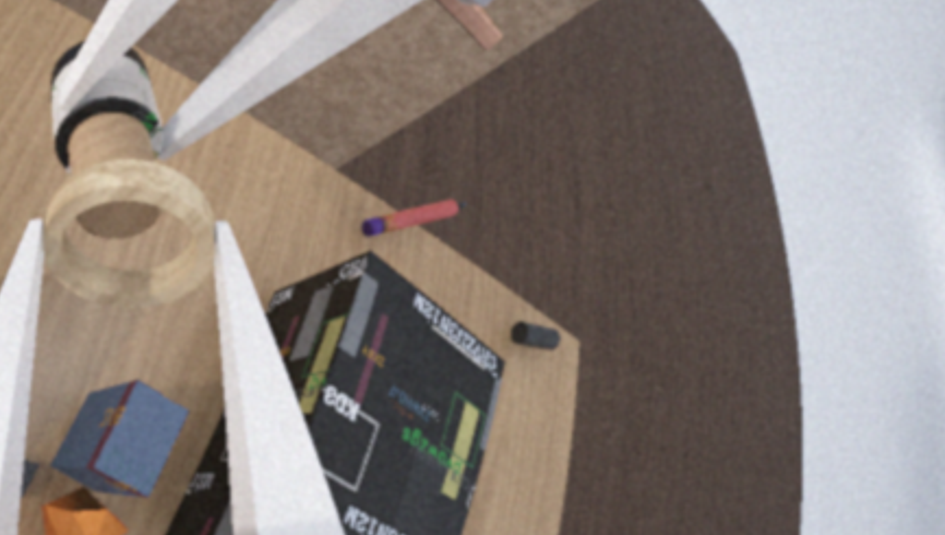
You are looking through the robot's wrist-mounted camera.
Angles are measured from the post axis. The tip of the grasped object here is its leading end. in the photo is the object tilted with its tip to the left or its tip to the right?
right

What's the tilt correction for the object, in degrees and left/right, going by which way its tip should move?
9° left

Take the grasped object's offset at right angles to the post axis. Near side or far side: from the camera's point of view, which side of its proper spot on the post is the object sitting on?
Far side

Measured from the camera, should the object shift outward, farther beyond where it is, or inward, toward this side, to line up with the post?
Inward

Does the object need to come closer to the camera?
Yes.

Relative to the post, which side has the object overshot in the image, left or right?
Right

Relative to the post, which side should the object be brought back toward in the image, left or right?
Left

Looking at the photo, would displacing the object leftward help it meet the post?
Yes
